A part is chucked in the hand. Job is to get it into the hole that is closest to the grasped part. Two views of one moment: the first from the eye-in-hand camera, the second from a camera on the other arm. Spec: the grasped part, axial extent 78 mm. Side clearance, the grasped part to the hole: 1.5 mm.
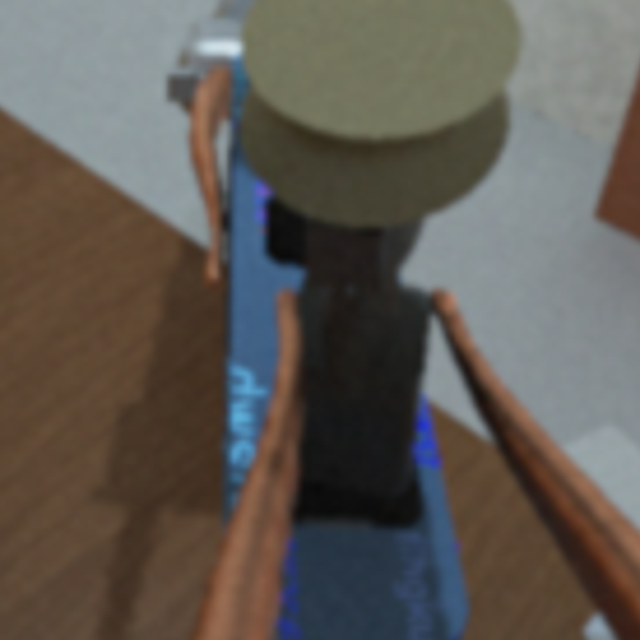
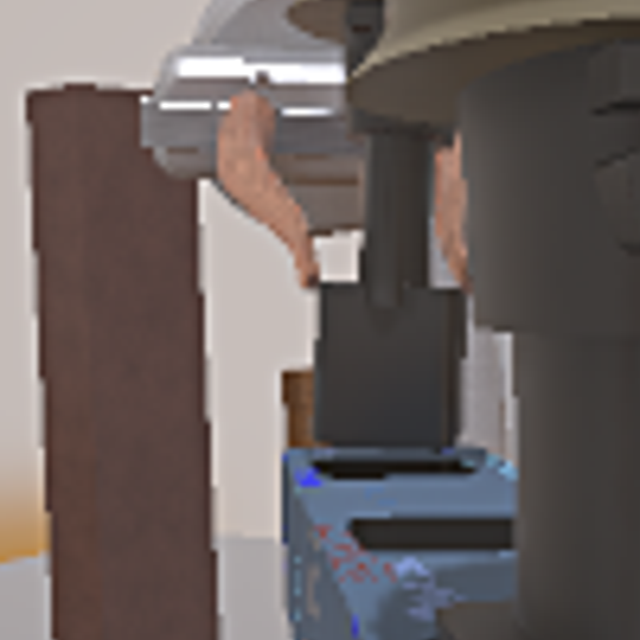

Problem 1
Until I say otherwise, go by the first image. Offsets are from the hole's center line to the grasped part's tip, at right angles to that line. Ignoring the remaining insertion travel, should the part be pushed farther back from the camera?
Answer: No.
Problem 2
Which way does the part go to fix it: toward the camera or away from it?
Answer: Toward the camera, 1.8 mm.
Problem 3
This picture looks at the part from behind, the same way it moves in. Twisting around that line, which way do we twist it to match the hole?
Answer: Counterclockwise.
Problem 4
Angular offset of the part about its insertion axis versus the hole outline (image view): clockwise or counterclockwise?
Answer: clockwise
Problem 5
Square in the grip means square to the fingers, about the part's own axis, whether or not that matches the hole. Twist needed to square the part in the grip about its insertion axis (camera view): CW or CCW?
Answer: CCW
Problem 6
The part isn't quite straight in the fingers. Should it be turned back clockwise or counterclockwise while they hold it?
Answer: It should be turned back counterclockwise, 16 degrees.
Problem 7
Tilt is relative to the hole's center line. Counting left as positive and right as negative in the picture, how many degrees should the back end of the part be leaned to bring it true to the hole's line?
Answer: -3°
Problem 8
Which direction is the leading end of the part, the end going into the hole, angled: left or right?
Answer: right
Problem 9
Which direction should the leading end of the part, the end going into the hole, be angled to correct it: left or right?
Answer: left
